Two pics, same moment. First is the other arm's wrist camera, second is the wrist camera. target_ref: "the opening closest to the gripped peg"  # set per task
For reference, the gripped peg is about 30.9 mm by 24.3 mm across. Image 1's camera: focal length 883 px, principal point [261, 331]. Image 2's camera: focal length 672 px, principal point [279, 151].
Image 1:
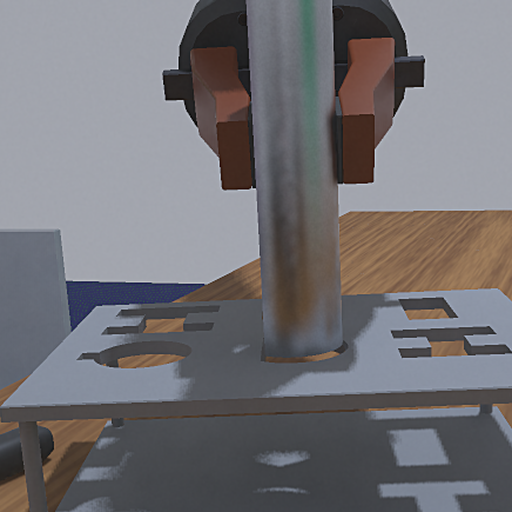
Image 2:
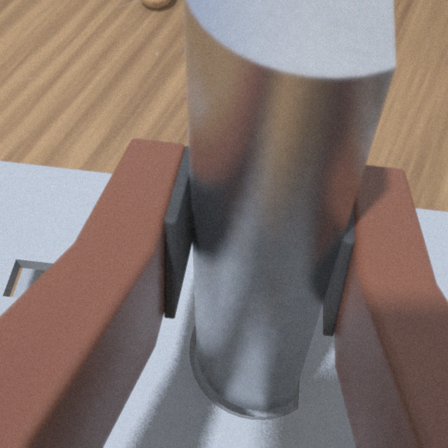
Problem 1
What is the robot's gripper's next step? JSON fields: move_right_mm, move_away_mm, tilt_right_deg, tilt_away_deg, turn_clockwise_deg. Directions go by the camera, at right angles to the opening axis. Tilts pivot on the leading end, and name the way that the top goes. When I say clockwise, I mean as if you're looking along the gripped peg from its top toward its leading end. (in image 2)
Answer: {"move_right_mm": -0.1, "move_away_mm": -0.2, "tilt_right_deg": 0, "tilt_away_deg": 0, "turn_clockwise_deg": 0}
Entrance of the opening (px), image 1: [294, 347]
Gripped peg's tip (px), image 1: [294, 343]
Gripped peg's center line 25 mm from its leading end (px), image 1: [290, 266]
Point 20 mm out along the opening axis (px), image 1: [291, 286]
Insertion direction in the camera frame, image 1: [0.05, 0.97, 0.25]
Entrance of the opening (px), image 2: [259, 348]
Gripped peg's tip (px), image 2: [260, 345]
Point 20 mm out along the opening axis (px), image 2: [264, 314]
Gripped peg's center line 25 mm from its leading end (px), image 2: [267, 301]
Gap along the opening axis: 1.3 mm
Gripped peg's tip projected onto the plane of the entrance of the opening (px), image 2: [259, 347]
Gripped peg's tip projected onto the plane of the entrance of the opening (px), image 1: [294, 347]
